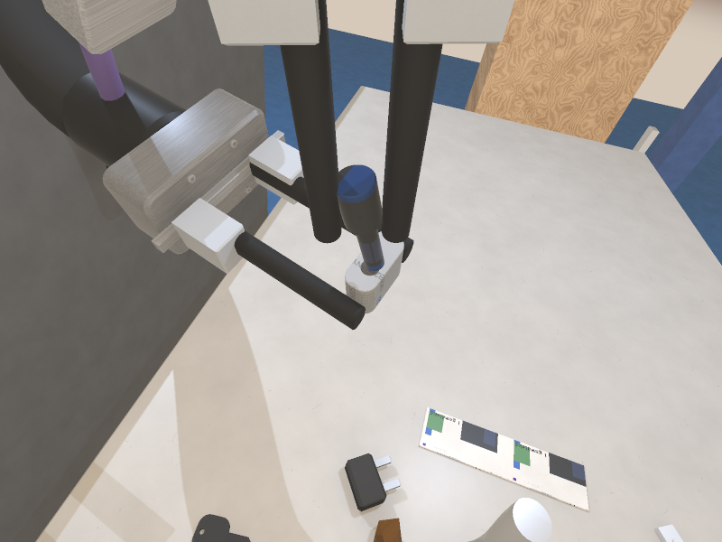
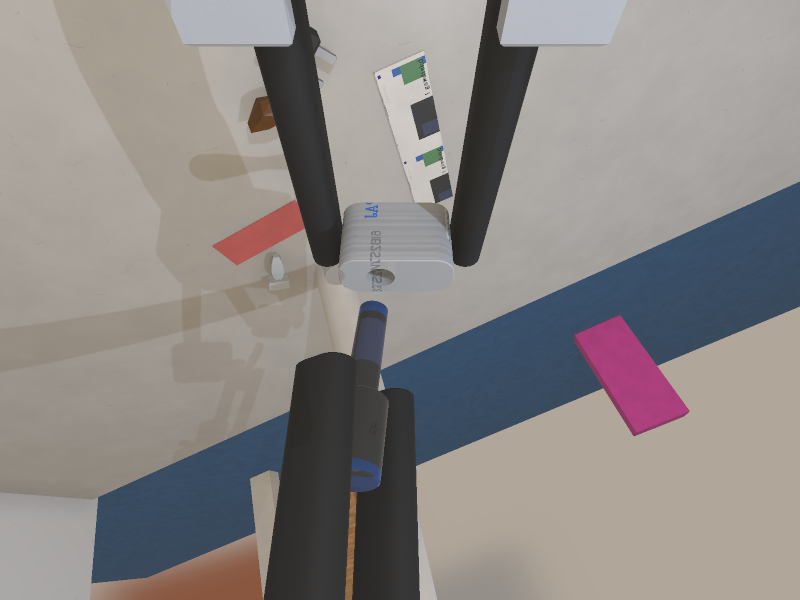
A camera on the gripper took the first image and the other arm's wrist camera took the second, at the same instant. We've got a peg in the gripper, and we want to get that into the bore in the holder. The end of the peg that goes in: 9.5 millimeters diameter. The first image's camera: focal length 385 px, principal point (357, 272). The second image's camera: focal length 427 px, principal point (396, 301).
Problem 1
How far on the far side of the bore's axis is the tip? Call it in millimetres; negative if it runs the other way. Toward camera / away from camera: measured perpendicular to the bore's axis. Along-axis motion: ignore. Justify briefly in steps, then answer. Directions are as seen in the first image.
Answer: The first image: tip at (374, 262), bore at (370, 267)
The second image: tip at (373, 310), bore at (380, 277)
Let g be the gap along the axis, d the offset away from the first image's camera, and s the offset to the right in the first image
s ≈ 2.2 mm
In the first image it looks 2.3 mm out along the axis: 0.52 g + 0.86 d - 0.01 s = 2.3
In the second image it looks 10.8 mm out along the axis: 0.8 g - 0.33 d + 0.5 s = 10.8
Solving: g = 10.6 mm, d = -3.7 mm
=> -3.7

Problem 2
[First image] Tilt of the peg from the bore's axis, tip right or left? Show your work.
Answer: Tip at (374, 262)
50 mm back along its center line: (356, 190)
If it were straight, that would be at (378, 190)
The difference has a component of 22.0 px left
At about 2.72 px/mm, that's 22.0 / 2.72 = 8.1 mm
Its tail end leans asin(8.1 / 50) = 9° that way, so its tip points right
=> Right

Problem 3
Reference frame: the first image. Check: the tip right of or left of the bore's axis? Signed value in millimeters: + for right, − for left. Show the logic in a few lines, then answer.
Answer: Tip at (374, 262), bore at (370, 267)
Gap along the axis ≈ 10.7 mm
Pushed straight in, it lands at (374, 273)
Its miss has a component of 4.3 px right
Scale that way ≈ 1.98 px/mm
Offset = 4.3 / 1.98 = 2.2 mm
=> +2.2

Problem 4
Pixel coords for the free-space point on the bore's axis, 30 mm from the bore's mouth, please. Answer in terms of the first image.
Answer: (371, 232)

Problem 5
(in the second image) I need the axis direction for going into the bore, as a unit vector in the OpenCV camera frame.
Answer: [0.00, -0.83, 0.56]

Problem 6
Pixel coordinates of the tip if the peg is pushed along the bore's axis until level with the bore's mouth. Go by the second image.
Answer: (374, 284)
